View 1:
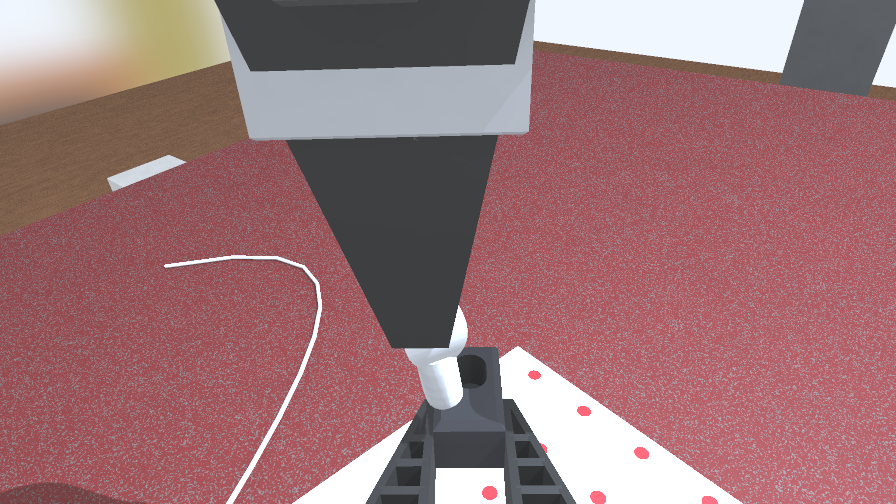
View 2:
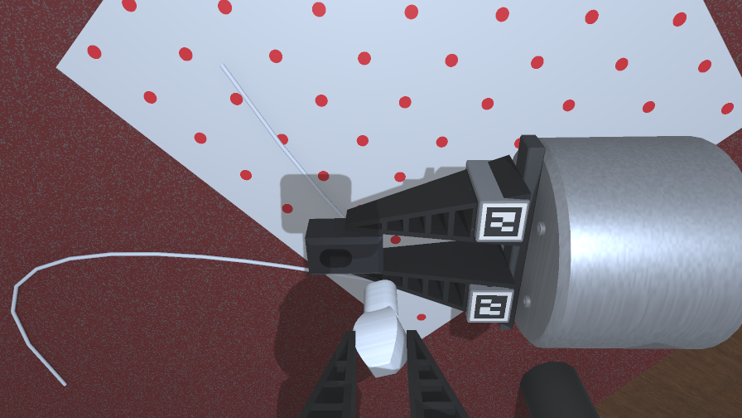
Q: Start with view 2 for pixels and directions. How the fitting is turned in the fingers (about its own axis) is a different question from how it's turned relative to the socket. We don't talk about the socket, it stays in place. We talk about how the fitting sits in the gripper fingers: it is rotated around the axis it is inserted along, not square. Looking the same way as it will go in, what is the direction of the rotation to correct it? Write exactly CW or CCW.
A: CW
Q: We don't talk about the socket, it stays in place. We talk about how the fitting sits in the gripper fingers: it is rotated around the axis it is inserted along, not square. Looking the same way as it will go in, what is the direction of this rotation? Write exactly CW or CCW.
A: CCW
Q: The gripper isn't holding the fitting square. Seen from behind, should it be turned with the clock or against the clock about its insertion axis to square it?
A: It should be turned with the clock.
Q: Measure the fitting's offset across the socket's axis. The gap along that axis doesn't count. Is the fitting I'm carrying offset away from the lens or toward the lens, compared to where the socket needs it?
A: It's offset away from the lens.
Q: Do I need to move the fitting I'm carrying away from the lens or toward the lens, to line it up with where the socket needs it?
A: I need to move it toward the lens.
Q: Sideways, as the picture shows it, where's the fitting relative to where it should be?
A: Too far right
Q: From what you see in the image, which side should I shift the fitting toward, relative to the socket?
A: The left
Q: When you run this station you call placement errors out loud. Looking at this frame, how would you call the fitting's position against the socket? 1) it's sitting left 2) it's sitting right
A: 2
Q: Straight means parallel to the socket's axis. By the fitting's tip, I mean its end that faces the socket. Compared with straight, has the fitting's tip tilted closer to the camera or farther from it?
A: Closer to the camera.
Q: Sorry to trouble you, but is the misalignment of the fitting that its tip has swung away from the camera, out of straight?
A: No
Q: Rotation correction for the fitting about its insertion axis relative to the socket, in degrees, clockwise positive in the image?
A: +19
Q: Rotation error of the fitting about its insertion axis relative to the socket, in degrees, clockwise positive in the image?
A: -19
